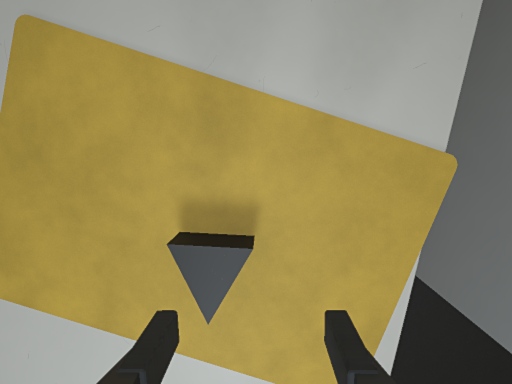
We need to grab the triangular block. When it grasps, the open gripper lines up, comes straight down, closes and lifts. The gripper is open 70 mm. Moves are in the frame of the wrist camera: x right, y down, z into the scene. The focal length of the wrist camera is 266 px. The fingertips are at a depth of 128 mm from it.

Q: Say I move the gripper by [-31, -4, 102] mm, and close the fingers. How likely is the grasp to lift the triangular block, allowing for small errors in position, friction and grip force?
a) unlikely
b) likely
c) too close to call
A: c
